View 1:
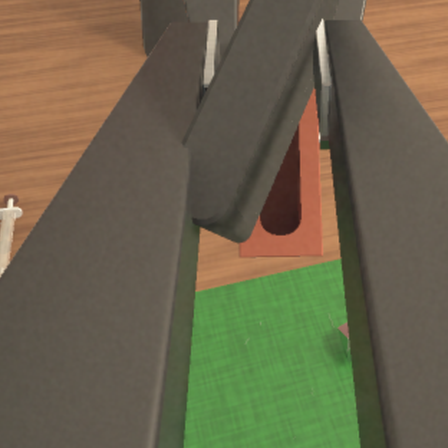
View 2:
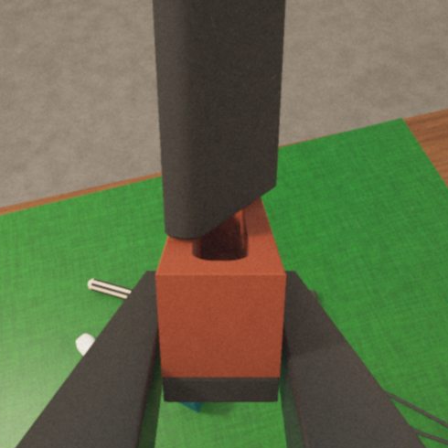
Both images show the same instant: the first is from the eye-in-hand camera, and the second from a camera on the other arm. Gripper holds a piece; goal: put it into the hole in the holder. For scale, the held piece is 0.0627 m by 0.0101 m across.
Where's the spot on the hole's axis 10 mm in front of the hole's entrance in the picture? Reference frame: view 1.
(279, 126)
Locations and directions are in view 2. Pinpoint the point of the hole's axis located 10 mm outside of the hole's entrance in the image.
(220, 180)
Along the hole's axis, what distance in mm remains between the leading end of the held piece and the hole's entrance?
1 mm
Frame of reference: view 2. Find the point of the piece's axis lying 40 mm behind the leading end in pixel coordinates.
(231, 54)
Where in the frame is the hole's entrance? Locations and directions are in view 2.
(220, 216)
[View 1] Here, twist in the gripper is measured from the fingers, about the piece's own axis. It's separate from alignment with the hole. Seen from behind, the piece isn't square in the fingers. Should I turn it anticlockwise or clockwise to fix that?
anticlockwise
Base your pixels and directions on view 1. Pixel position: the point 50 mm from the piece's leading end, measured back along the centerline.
(271, 121)
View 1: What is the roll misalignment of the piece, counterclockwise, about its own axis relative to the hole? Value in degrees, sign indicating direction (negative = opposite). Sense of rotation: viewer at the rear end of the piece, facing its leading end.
-24.5
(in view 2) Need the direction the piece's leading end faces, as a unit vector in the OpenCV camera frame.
[0.00, 0.91, 0.41]
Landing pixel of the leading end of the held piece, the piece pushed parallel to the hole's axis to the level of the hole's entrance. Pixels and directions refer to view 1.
(271, 149)
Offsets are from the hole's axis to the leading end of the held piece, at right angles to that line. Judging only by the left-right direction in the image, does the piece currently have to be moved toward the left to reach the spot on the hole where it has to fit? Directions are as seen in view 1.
No
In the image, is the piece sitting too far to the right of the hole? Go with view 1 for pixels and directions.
No
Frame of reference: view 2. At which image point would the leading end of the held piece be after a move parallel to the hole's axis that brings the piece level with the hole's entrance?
(230, 210)
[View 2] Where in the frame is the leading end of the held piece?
(230, 206)
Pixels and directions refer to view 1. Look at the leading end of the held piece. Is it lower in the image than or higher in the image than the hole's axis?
Lower
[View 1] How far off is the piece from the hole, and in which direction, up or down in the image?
6 mm down
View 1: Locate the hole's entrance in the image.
(279, 131)
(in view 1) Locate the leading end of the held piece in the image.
(271, 149)
